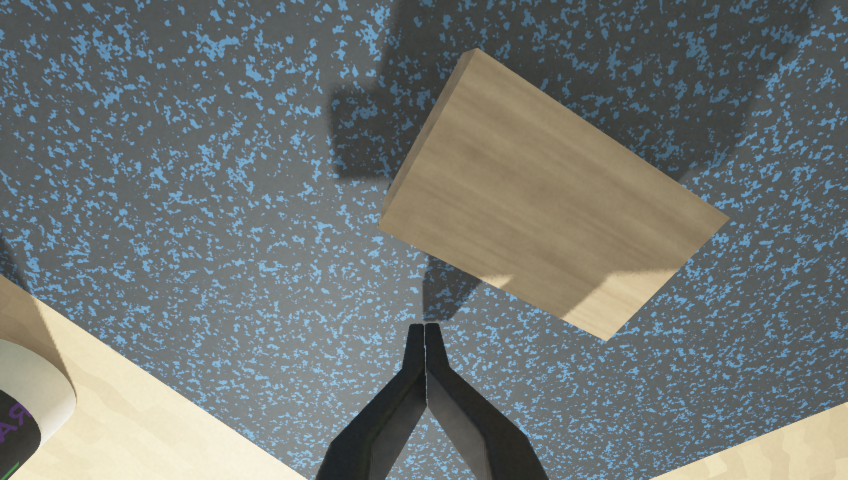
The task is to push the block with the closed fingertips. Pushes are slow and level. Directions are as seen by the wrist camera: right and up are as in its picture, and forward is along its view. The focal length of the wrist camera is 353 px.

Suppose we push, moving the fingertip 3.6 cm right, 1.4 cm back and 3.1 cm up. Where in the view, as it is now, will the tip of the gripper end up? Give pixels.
[544, 254]

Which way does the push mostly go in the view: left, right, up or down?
right

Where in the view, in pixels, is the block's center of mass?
[539, 206]

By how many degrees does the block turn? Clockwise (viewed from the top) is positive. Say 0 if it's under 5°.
-22
